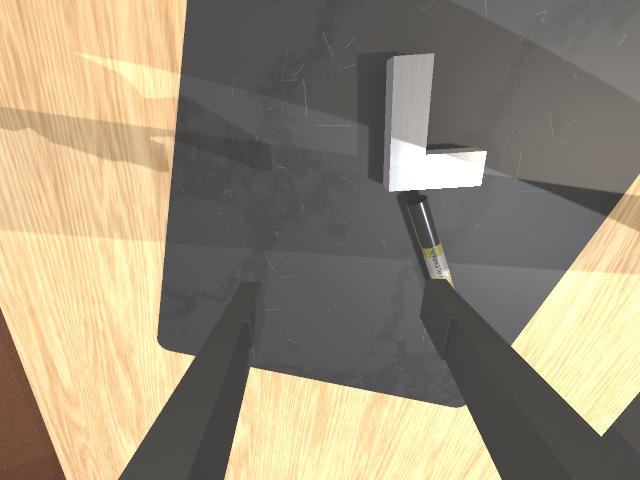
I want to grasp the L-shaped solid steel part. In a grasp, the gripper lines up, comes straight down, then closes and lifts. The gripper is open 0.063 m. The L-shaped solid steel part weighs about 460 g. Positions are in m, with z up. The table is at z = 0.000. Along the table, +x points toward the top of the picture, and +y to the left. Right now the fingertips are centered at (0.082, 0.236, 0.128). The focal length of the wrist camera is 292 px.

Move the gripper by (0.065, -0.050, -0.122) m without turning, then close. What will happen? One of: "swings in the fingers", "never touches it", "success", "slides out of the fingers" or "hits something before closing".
success

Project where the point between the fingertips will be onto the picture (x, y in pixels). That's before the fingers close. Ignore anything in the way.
(403, 114)
